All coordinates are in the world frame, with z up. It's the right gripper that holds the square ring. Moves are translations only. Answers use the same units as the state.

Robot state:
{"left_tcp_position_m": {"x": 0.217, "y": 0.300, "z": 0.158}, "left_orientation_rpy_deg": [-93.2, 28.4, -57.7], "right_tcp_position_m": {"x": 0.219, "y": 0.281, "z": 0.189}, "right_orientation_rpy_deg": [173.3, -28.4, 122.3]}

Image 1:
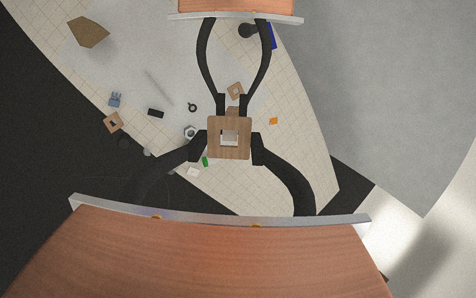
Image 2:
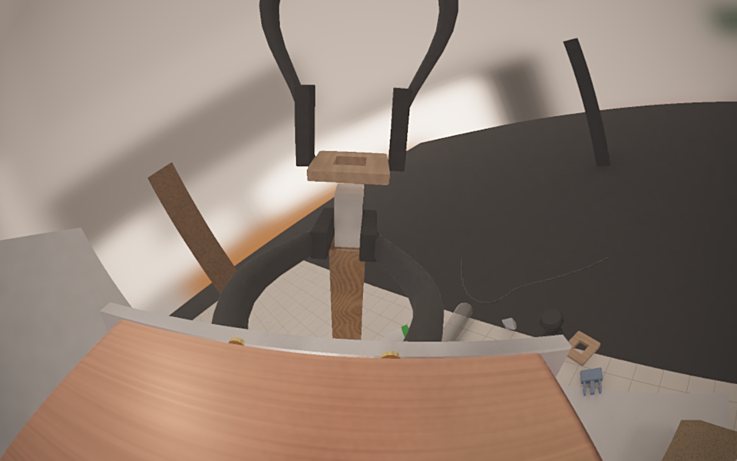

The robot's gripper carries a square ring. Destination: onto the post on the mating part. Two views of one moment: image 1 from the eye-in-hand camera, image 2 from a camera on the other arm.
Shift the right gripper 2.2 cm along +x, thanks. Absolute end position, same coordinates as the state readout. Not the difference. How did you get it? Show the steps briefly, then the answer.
Now at {"x": 0.219, "y": 0.281, "z": 0.189}
Move by {"x": 0.022, "y": 0.000, "z": 0.000}
x: 0.219 + 0.022 = 0.241
y: 0.281 + 0.000 = 0.281
z: 0.189 + 0.000 = 0.189
=> {"x": 0.241, "y": 0.281, "z": 0.189}
